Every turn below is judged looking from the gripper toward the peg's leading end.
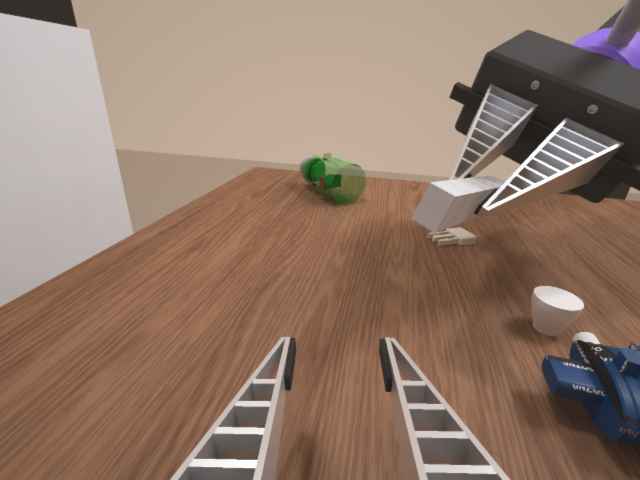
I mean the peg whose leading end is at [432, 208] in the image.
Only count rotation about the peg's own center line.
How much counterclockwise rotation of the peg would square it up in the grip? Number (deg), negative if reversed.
4
